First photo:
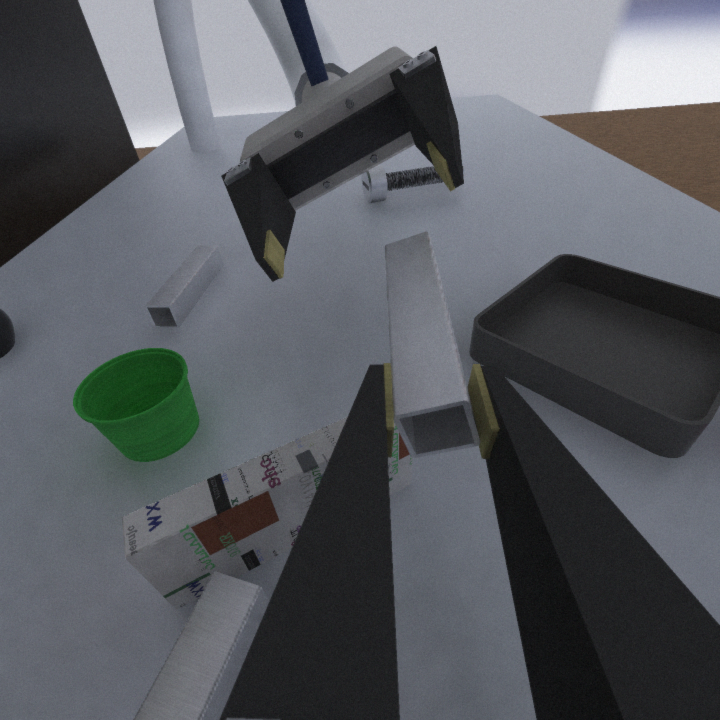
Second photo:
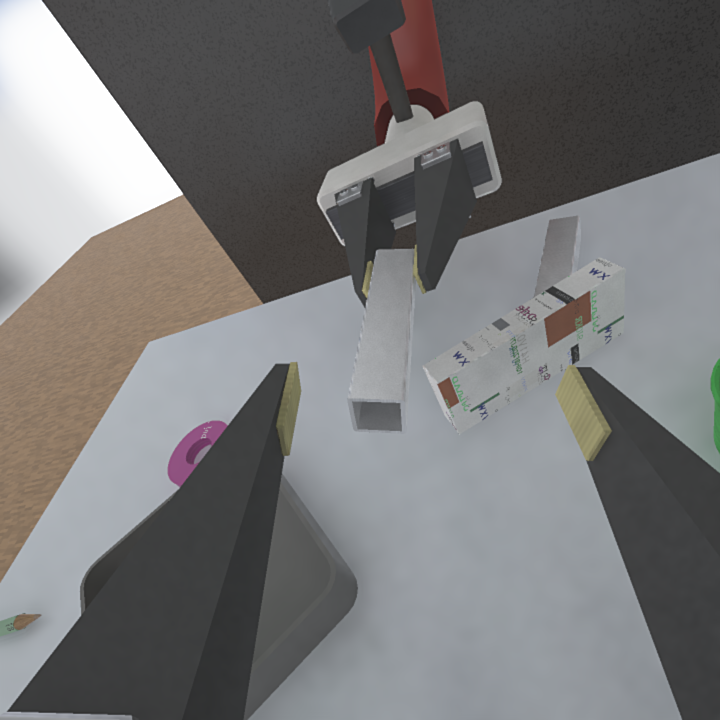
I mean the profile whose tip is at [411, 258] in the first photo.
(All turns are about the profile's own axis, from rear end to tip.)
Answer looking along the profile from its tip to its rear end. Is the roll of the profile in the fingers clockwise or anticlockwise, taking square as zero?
clockwise
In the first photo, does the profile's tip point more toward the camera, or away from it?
away
